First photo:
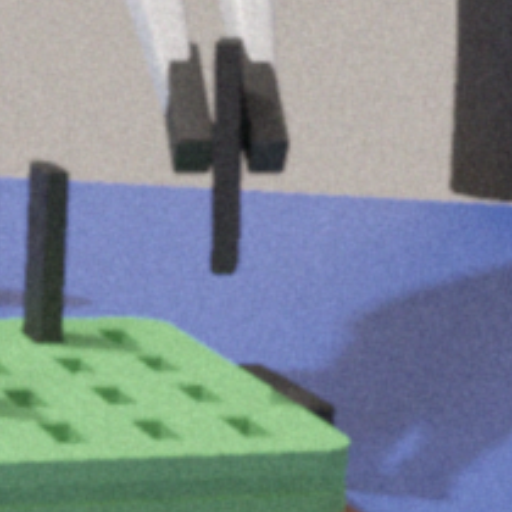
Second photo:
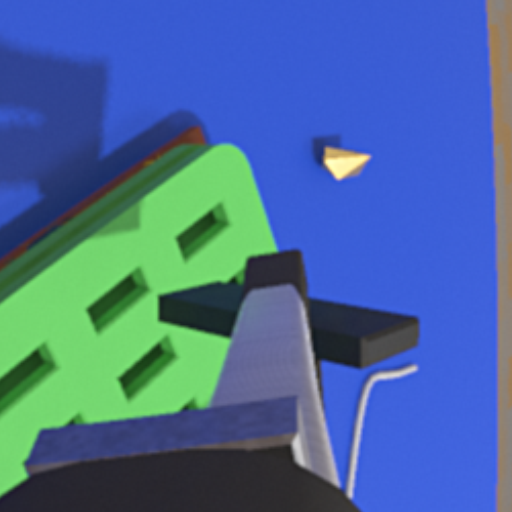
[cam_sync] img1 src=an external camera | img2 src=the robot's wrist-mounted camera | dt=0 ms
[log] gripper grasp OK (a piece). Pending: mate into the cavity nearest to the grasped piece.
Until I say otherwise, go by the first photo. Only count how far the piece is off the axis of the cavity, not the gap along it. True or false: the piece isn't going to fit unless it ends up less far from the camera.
True
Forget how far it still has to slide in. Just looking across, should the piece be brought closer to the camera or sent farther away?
closer
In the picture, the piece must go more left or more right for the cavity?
More left
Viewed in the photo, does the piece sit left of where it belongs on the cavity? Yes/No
No
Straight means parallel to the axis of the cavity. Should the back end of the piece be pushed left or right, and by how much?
Right, 2°
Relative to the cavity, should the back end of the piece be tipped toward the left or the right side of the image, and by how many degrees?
Toward the right side, 2 degrees
